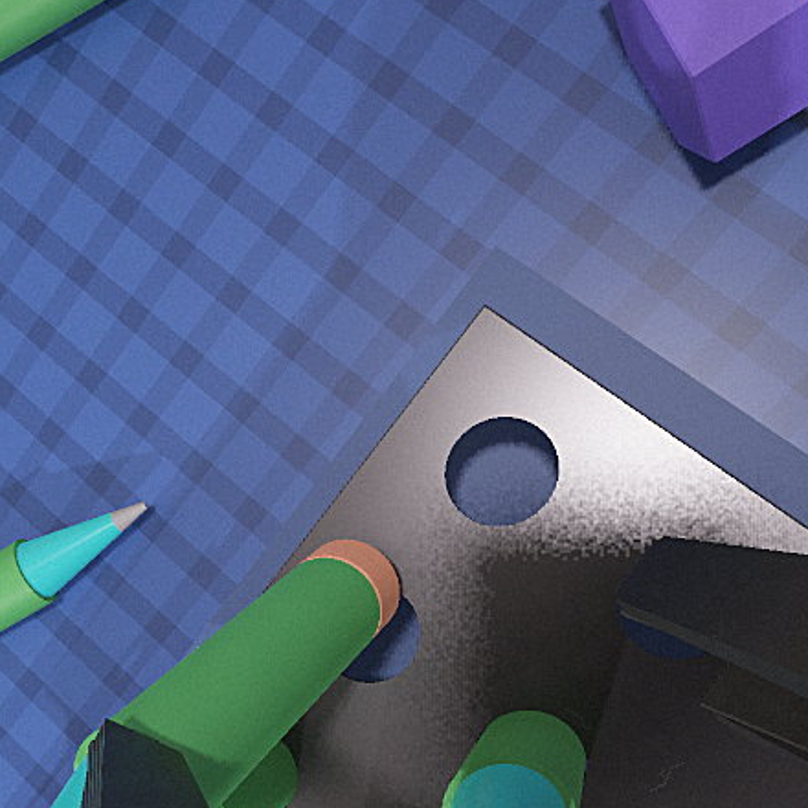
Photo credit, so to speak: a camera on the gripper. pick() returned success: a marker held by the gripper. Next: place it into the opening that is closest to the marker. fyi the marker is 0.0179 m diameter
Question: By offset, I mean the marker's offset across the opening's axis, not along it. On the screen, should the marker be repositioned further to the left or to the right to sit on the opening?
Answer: It should be repositioned further to the right.
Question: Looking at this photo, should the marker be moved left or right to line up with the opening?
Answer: It should be moved right.
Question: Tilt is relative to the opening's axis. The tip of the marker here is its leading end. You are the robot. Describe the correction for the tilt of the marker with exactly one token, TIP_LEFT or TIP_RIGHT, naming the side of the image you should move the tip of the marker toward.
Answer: TIP_LEFT
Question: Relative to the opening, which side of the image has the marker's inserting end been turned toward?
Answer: Right
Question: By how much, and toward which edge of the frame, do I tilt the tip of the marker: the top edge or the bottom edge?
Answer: 17° toward the bottom edge
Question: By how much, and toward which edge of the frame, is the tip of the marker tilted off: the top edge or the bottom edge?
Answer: 17° toward the top edge
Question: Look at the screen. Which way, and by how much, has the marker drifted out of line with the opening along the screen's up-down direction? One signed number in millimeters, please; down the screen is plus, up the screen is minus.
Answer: -8.6 mm
